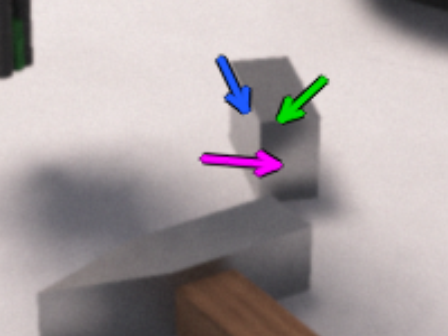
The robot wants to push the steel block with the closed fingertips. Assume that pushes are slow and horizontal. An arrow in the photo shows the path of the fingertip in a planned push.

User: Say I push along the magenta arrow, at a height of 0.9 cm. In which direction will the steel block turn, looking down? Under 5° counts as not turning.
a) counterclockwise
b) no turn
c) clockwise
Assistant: a
